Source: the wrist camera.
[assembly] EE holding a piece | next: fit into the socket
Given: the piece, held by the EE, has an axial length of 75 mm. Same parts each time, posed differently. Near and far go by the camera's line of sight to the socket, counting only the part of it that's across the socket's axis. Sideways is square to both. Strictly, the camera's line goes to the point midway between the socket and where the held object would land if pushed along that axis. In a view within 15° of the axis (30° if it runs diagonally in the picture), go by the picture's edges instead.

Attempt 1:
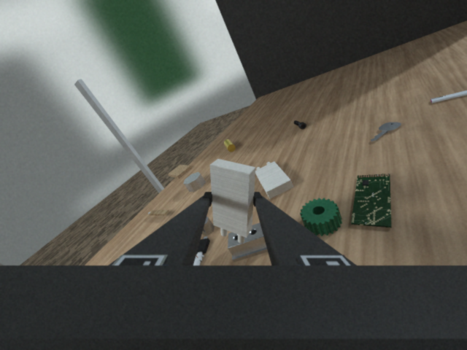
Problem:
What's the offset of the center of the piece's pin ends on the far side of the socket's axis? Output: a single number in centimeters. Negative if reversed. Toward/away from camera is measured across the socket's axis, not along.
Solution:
-0.19
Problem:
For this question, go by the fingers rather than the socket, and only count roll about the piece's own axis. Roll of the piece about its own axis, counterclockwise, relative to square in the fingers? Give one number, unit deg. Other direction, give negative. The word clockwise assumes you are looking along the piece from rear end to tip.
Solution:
-27.1
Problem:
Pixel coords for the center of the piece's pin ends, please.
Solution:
(232, 237)
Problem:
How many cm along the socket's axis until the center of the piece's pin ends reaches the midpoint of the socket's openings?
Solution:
0.72 cm

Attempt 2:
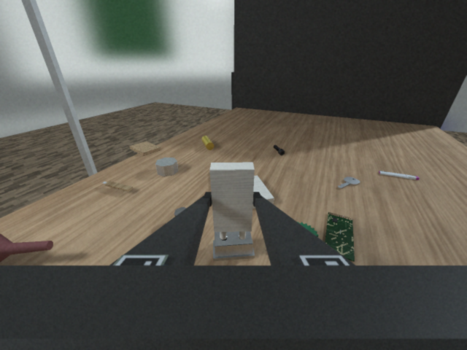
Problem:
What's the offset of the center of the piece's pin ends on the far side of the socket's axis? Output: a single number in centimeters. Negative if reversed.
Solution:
-0.81
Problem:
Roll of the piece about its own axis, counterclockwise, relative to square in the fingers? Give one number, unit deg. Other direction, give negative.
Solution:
0.0
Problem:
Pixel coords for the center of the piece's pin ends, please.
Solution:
(232, 237)
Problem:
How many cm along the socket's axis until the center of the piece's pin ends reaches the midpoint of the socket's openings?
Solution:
0.83 cm

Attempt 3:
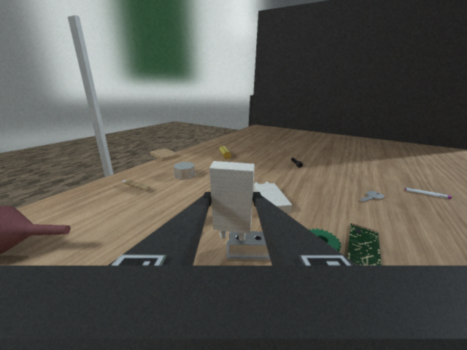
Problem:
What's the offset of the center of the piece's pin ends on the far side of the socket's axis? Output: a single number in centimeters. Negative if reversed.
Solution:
-0.28
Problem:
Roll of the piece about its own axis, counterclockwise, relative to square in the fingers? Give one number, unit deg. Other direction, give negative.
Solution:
-8.7
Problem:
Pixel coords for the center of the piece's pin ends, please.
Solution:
(232, 237)
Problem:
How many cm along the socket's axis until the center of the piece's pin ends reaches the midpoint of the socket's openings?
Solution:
0.08 cm

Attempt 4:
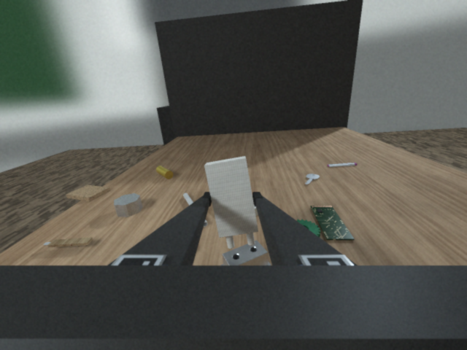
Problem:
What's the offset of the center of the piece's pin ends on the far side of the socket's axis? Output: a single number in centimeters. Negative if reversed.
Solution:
-0.35
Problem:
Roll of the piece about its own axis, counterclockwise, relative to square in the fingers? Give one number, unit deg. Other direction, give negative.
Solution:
-1.9
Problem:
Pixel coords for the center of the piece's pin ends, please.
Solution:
(241, 245)
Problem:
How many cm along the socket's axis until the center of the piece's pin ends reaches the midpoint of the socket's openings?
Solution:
1.13 cm

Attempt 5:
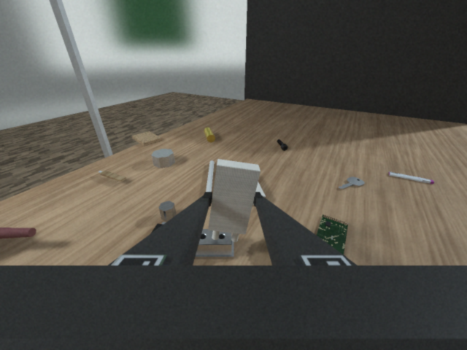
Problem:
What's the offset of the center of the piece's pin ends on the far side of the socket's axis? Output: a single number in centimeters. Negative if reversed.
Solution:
-0.62
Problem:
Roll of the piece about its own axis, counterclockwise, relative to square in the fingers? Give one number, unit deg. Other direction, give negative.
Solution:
0.4
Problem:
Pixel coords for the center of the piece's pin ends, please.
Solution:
(224, 239)
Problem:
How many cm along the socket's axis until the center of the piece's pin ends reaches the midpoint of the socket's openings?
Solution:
0.20 cm
